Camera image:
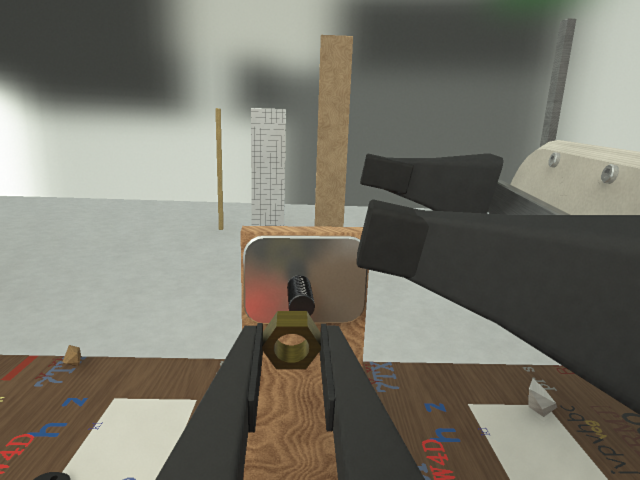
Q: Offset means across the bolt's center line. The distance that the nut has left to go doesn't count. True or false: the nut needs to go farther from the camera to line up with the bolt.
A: True
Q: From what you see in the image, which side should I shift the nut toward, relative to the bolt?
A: The right
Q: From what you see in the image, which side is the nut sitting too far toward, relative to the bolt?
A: The left
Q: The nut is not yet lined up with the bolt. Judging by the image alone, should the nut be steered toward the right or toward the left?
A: Toward the right
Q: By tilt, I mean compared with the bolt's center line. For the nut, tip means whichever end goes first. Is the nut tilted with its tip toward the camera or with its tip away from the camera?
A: It's tilted 8° with its tip toward the camera.
